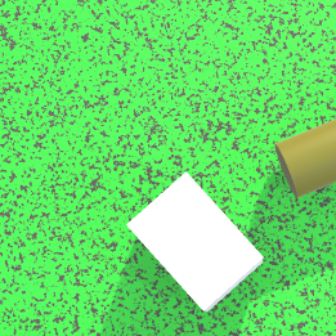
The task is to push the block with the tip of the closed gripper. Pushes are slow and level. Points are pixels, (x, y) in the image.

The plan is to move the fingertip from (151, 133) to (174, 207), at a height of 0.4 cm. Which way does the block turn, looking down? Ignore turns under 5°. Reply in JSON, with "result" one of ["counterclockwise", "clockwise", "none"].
{"result": "none"}
